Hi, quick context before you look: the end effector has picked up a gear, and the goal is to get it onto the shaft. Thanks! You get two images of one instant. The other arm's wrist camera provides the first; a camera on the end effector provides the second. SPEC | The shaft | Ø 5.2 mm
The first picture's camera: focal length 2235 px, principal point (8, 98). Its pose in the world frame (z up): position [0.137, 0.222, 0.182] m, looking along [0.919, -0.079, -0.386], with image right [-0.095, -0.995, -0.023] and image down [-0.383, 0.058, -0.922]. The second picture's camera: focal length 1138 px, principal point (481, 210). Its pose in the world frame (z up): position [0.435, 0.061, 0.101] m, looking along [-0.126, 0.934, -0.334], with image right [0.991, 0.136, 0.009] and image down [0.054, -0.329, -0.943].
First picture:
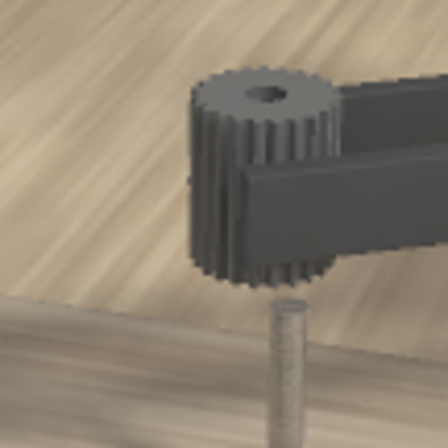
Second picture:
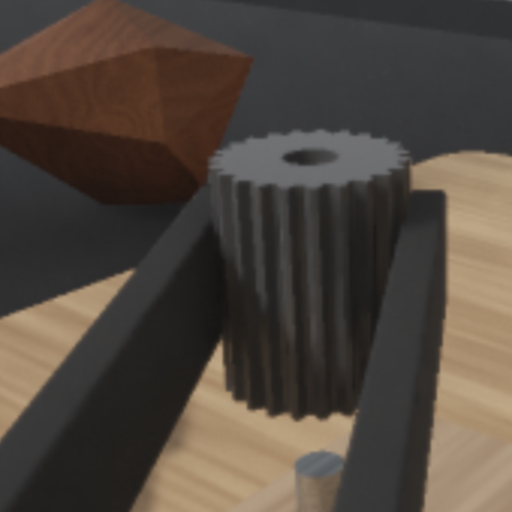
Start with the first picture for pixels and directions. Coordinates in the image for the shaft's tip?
(289, 305)

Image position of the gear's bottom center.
(262, 255)

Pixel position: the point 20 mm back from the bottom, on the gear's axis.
(265, 121)

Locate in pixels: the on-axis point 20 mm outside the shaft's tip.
(293, 174)

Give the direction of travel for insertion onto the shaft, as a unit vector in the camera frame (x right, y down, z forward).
[0.02, 0.92, 0.39]

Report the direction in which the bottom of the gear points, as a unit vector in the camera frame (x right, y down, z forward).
[0.02, 0.92, 0.39]

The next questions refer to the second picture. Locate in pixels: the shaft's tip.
(319, 464)

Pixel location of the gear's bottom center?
(320, 373)

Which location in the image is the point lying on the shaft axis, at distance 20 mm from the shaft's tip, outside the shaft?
(311, 288)

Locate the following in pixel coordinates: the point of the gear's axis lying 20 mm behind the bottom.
(312, 194)

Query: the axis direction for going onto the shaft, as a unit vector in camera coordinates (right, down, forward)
[-0.01, 0.94, 0.33]

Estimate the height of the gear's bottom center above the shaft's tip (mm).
8.4 mm

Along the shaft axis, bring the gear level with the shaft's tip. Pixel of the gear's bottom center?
(323, 443)

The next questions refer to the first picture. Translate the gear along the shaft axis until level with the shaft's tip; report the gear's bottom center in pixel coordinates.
(260, 310)

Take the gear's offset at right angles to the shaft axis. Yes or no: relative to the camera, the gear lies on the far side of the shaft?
No

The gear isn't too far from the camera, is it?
No, it isn't.

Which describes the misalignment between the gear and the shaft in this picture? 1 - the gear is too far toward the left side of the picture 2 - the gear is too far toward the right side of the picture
1

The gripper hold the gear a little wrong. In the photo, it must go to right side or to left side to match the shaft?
Right side

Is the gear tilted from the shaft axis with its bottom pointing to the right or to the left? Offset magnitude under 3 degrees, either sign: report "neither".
neither

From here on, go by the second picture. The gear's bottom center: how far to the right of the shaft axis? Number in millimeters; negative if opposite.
0.5

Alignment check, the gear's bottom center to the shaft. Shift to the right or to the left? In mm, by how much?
left, 0.5 mm
